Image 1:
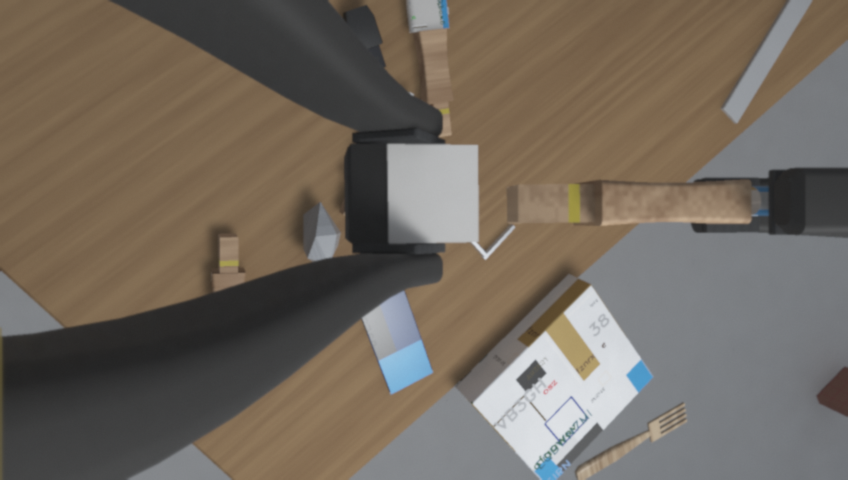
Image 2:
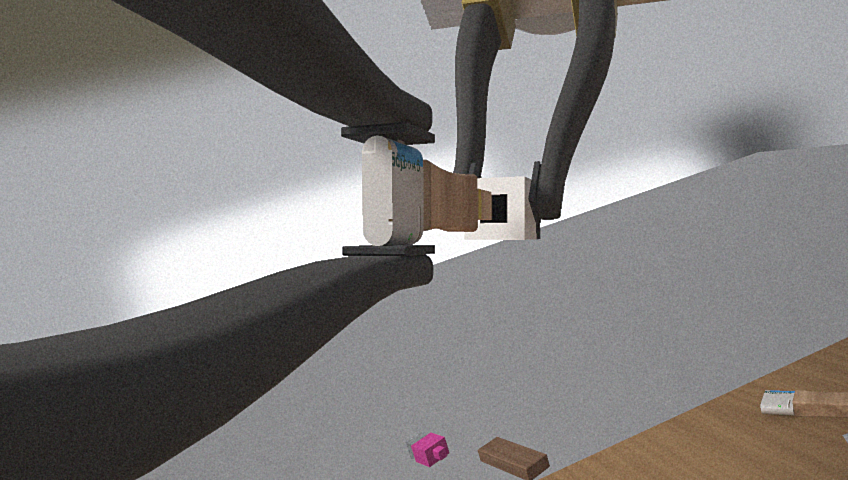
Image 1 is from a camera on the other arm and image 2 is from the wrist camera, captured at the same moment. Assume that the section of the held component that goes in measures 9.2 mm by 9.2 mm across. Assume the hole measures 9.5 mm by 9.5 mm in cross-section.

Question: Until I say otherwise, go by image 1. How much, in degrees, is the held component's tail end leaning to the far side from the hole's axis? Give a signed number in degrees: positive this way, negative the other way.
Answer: 0
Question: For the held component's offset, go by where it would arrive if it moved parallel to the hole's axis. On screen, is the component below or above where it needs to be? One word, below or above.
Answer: below
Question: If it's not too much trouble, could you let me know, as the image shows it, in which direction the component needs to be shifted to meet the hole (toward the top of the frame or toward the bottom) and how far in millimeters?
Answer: Toward the top of the frame, 2.1 mm
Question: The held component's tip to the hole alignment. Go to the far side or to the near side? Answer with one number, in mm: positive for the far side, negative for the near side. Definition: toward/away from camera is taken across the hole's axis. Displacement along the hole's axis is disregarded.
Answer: 0.5
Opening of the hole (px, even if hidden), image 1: (466, 195)
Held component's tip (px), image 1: (512, 204)
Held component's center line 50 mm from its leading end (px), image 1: (698, 202)
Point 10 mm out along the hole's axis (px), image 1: (506, 195)
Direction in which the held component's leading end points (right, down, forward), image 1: [-0.99, 0.02, -0.17]
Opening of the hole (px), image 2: (493, 208)
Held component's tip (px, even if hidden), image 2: (478, 206)
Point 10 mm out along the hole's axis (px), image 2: (485, 207)
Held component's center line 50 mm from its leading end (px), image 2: (422, 197)
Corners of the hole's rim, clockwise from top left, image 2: (480, 195), (506, 194), (507, 222), (480, 222)
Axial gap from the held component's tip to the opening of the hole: 11.3 mm
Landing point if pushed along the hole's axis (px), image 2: (487, 207)
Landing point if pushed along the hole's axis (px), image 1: (467, 204)
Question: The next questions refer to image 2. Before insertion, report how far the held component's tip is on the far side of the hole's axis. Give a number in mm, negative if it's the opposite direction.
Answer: 2.2
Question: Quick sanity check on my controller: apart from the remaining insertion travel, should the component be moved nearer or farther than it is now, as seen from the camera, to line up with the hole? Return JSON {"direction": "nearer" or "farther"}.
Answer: {"direction": "nearer"}
